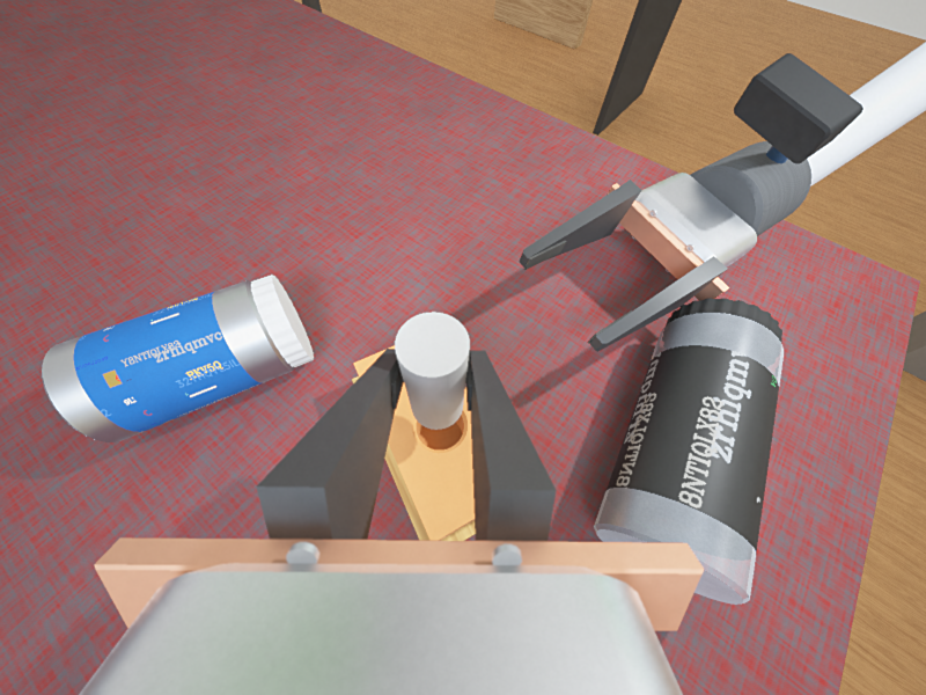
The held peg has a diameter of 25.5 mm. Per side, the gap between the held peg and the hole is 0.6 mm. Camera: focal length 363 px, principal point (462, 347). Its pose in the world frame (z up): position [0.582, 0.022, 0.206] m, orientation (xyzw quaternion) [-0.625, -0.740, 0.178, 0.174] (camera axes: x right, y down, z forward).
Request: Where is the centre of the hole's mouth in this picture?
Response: (440, 424)
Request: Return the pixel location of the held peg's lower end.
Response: (437, 403)
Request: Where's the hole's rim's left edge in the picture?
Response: (415, 427)
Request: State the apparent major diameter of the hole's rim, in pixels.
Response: 49
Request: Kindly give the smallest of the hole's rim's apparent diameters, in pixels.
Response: 47
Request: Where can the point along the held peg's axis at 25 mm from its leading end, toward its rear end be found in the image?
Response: (435, 383)
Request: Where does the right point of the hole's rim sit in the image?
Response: (464, 422)
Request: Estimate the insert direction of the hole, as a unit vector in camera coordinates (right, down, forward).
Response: [-0.03, 0.48, 0.88]
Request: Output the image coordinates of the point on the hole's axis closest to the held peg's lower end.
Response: (438, 408)
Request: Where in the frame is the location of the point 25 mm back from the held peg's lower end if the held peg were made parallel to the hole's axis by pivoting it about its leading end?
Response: (435, 383)
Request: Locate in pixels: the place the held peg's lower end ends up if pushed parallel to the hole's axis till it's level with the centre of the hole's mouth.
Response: (438, 420)
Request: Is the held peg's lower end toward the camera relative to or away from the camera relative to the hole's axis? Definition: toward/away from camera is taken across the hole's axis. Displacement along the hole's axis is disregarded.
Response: Away
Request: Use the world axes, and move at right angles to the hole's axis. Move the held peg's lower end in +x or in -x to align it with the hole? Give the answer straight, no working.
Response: +x
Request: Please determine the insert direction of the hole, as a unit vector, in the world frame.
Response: [0.00, 0.00, -1.00]
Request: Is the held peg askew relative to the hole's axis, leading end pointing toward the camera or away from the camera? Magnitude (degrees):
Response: 0°
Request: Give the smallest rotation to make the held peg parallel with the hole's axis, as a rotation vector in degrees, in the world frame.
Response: [0, 0, 0]
